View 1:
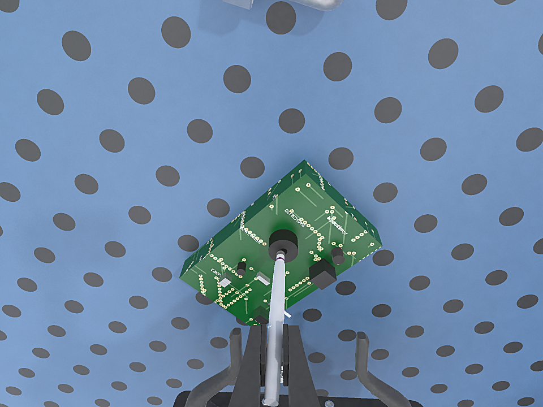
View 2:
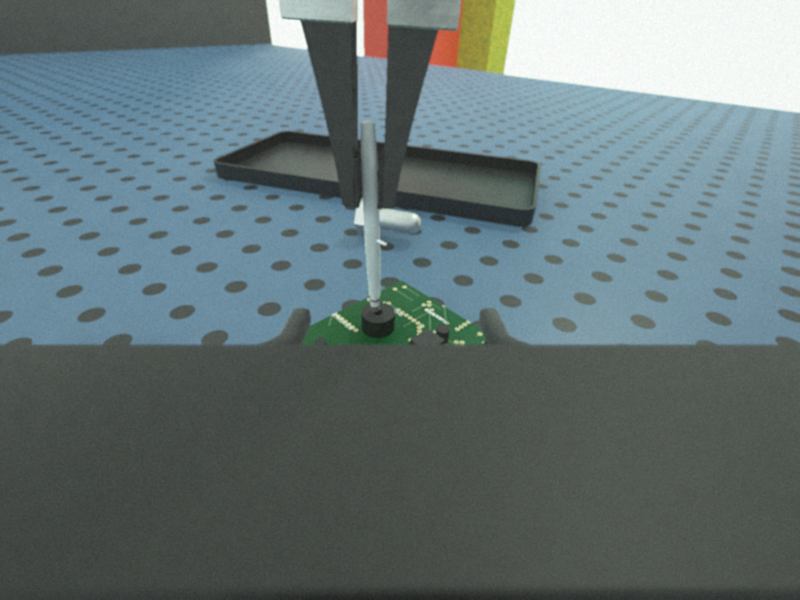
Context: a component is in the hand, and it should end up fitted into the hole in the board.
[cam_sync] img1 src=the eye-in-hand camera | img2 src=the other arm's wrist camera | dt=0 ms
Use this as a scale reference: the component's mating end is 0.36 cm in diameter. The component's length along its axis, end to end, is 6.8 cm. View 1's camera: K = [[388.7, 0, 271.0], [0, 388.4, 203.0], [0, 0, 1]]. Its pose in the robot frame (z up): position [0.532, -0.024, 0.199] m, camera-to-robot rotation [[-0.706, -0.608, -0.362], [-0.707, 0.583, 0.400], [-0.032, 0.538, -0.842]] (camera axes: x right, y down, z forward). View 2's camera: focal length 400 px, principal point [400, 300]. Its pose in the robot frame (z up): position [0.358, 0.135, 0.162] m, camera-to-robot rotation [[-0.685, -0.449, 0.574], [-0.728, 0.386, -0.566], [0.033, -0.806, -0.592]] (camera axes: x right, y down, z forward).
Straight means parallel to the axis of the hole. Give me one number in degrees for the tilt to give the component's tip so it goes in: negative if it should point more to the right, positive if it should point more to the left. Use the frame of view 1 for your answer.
+2°
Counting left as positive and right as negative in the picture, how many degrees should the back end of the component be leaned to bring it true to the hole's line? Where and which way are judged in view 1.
-2°
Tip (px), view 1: [280, 253]
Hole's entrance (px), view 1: [283, 251]
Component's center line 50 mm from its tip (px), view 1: [274, 349]
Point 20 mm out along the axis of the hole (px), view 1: [282, 283]
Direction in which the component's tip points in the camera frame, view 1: [0.06, -0.54, 0.84]
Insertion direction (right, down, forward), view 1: [0.03, -0.54, 0.84]
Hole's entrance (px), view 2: [378, 312]
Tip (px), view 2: [375, 309]
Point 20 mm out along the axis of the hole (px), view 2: [378, 268]
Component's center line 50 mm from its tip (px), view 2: [370, 184]
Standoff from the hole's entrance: 1.4 mm
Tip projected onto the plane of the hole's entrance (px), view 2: [375, 311]
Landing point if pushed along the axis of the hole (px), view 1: [280, 251]
